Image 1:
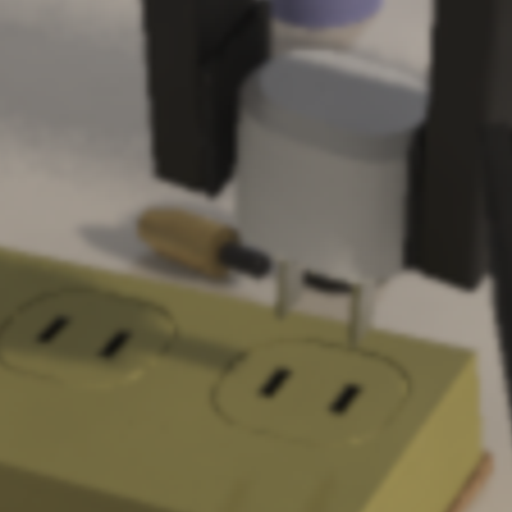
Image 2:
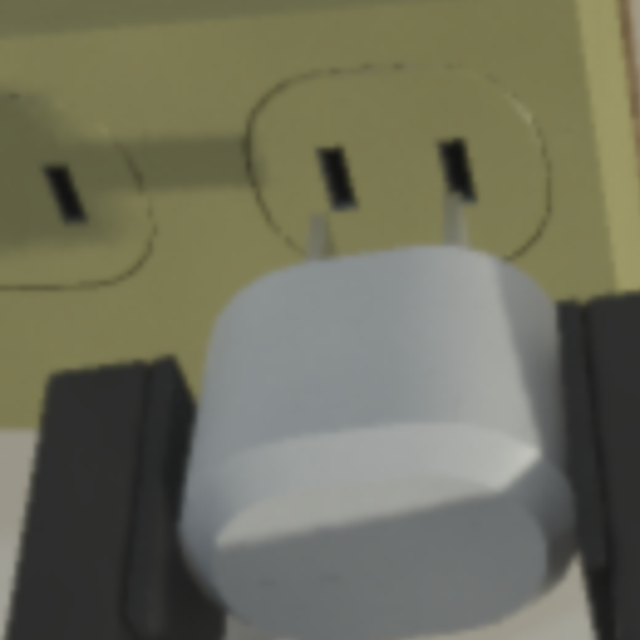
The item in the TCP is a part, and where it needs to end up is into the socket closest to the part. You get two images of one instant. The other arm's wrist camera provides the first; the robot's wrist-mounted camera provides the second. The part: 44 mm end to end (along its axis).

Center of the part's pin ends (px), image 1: (323, 322)
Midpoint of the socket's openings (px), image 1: (309, 390)
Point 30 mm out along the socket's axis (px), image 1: (291, 236)
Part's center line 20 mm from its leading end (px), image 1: (332, 223)
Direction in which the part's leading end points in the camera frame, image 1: [0.00, 0.76, 0.65]
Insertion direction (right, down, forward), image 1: [0.15, 0.81, 0.57]
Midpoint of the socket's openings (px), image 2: (396, 175)
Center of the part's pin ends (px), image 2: (391, 229)
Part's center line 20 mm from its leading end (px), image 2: (386, 362)
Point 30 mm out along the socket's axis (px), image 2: (331, 368)
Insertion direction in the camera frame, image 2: [0.19, -0.68, 0.70]
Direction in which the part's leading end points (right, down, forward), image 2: [0.02, -0.67, 0.74]
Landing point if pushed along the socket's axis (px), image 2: (415, 154)
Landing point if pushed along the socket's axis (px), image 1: (330, 385)
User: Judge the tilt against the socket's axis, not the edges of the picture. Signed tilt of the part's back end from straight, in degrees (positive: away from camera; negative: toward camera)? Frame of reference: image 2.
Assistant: -5°
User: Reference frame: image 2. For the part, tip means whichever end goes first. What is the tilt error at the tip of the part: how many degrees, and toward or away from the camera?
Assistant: 5° away from the camera
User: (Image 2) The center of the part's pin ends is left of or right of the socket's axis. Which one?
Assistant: Right
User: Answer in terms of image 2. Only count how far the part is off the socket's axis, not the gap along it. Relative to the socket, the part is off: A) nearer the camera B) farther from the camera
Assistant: A
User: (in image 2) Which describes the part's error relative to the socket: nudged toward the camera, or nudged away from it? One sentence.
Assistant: It's nudged toward the camera.
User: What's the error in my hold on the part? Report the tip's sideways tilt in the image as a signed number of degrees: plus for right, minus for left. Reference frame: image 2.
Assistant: -9°
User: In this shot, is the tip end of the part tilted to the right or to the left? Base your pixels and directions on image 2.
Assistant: It's tilted to the left.
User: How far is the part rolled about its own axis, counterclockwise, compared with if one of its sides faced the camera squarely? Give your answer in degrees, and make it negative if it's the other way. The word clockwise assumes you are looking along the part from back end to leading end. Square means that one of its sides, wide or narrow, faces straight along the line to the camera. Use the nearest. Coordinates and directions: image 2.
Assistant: 13
